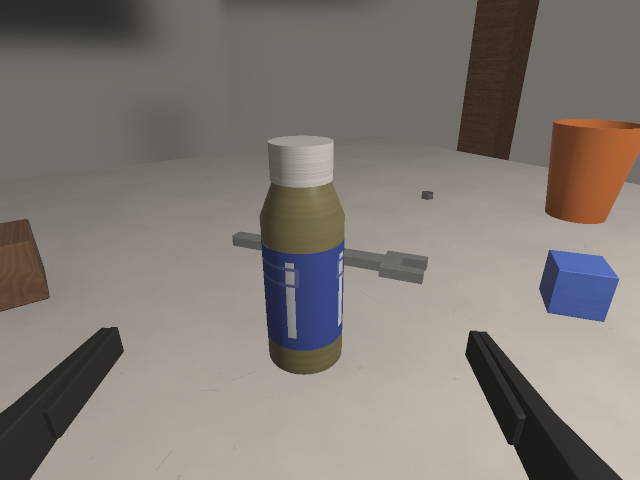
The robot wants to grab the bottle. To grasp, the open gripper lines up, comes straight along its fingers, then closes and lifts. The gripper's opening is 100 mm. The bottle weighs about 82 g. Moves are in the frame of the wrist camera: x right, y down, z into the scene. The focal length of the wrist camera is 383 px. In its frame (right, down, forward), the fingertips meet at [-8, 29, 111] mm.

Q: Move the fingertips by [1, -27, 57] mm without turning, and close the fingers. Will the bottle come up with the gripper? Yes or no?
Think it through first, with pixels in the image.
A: Open fingertips: [192, 244] and [419, 245]
Their height above the table: 68 mm
Way in: clear.
The fingers overlap it by 6 mm from their tips.
They meet a corner or a slope.
That's too steep for friction to hold.
Answer: No

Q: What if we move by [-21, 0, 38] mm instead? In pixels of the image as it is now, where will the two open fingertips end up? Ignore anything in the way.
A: [117, 313] and [373, 315]

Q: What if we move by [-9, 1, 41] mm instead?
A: [152, 313] and [404, 316]

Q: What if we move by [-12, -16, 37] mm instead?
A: [139, 271] and [397, 273]

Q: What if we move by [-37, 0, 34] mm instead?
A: [69, 315] and [333, 318]

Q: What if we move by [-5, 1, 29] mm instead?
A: [147, 319] and [421, 322]

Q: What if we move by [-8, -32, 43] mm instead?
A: [157, 231] and [405, 232]
